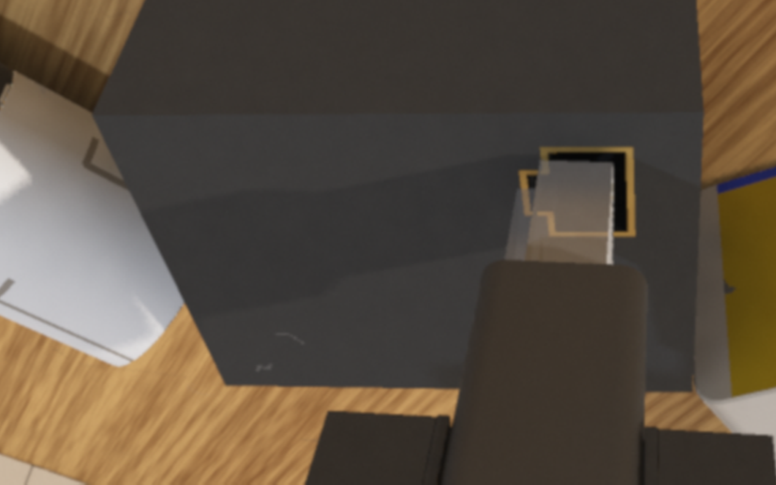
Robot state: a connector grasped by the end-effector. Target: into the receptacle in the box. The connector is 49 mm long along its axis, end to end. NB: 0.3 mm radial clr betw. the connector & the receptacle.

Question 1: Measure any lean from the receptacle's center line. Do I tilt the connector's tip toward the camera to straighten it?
Yes.
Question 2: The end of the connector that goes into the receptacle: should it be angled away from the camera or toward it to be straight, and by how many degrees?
Toward the camera, 12.7°
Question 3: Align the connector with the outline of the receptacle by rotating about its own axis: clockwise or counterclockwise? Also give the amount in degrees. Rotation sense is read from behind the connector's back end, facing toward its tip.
1.5° counterclockwise
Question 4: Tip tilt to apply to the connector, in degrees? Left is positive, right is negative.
+2.1°
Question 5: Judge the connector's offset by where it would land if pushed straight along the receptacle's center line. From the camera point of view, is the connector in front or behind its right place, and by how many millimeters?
In front, 1.2 mm
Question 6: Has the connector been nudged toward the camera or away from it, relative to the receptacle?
Toward it
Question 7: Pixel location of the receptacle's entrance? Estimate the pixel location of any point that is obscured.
(589,193)
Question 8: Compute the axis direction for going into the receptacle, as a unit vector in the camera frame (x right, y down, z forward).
[0.05, -0.68, 0.73]
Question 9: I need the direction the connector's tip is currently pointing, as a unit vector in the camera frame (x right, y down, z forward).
[0.09, -0.50, 0.86]
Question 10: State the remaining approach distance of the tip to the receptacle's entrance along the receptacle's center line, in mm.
3.0 mm
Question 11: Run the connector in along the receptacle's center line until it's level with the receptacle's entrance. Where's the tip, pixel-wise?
(578,185)
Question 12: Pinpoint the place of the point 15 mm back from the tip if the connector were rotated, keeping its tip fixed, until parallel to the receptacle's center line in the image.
(571,354)
